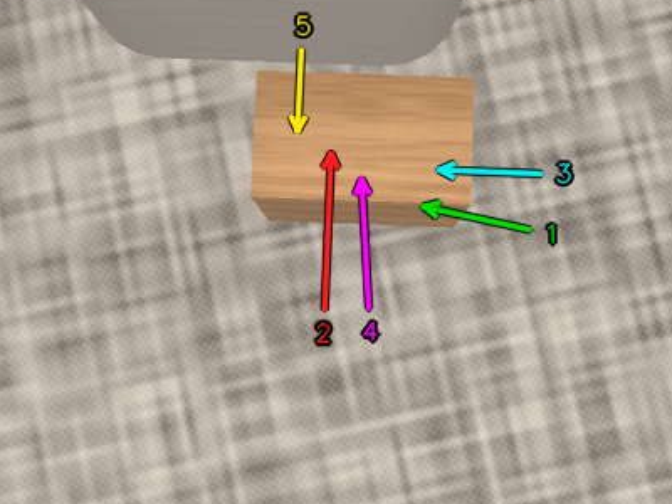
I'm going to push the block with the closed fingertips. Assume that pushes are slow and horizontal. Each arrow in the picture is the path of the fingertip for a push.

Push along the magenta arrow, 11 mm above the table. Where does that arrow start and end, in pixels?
From [368, 308] to [361, 179]

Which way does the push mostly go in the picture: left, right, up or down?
up

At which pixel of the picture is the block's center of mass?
[363, 155]

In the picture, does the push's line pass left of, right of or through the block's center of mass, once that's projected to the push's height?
Through it

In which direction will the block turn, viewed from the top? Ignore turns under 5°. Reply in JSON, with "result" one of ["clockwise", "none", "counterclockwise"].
{"result": "none"}
